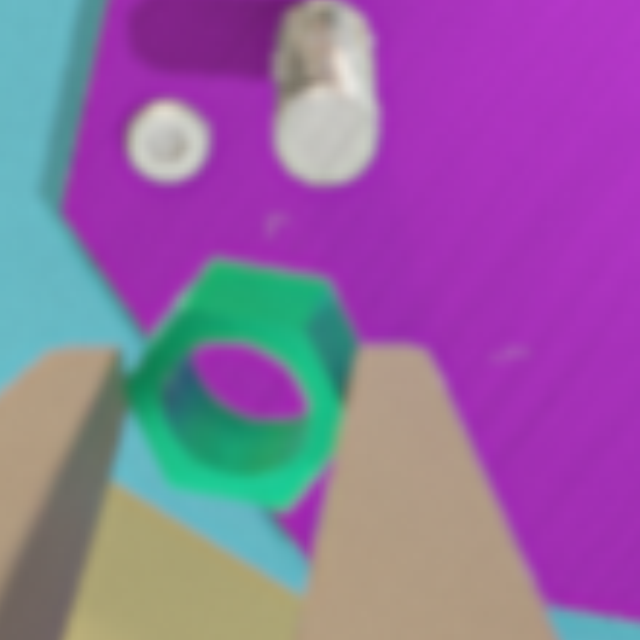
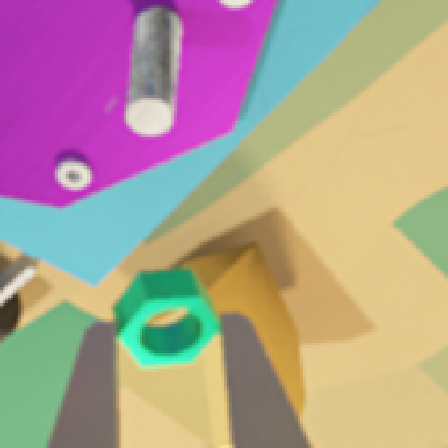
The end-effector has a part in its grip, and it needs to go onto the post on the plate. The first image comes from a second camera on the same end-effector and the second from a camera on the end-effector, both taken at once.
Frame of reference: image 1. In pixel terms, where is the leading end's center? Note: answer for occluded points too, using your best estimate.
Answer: (264, 355)
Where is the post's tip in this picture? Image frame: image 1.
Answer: (326, 138)
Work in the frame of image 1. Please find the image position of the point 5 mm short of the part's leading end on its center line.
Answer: (235, 409)
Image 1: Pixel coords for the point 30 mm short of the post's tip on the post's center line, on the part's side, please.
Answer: (332, 351)
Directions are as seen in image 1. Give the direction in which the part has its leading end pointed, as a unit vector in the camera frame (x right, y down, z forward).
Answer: [0.15, -0.34, 0.93]
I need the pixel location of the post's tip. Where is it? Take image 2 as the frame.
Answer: (149, 117)
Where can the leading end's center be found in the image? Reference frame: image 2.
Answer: (161, 300)
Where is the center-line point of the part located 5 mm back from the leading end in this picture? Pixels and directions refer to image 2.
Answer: (170, 333)
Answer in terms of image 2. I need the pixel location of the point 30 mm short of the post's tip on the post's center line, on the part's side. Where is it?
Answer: (132, 300)
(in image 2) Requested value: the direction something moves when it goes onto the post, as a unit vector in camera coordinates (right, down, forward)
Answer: [0.06, -0.78, 0.62]
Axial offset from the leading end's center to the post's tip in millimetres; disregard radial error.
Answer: 30.0 mm
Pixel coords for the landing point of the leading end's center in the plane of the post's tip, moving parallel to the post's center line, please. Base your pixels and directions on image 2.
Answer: (175, 117)
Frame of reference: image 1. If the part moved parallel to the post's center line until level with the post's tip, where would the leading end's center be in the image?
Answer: (271, 140)
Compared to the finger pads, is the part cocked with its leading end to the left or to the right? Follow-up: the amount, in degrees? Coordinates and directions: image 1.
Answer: 9° right
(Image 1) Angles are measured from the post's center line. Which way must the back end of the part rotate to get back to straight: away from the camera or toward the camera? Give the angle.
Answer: Toward the camera, 5°
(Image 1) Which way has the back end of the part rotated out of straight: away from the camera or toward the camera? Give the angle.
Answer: Away from the camera, 5°
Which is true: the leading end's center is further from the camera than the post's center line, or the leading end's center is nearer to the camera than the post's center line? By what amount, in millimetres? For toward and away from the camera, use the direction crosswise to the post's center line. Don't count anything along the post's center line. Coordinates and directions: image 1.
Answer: 0.1 mm further
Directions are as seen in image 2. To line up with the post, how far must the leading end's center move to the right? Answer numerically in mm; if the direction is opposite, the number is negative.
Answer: -3.2
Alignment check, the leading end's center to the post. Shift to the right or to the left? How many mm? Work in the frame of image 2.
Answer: 3.2 mm left
